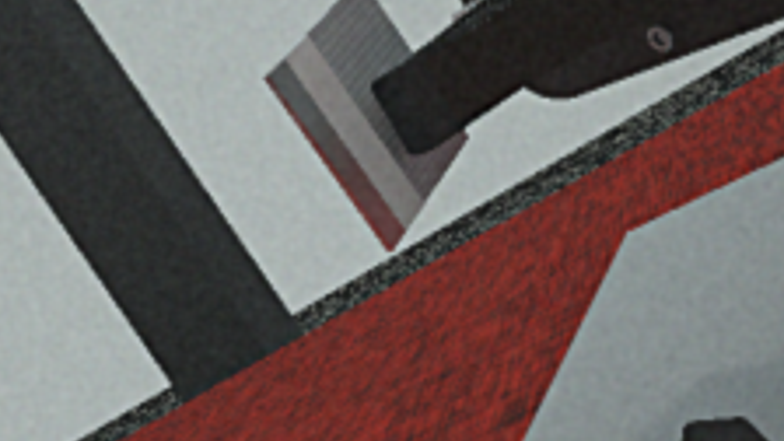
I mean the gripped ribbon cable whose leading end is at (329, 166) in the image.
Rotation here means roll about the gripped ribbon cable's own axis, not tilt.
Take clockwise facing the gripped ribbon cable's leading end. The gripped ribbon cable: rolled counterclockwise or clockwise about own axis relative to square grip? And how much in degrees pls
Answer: 8° clockwise
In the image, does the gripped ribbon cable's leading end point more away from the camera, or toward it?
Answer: toward
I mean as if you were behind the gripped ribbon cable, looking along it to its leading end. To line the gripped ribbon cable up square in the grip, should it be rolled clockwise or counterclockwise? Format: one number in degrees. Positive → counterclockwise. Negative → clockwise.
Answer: -8
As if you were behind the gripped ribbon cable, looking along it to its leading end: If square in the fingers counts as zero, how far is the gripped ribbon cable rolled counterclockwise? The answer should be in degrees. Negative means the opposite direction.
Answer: 8
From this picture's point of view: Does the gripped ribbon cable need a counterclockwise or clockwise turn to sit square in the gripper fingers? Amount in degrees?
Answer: 8° counterclockwise
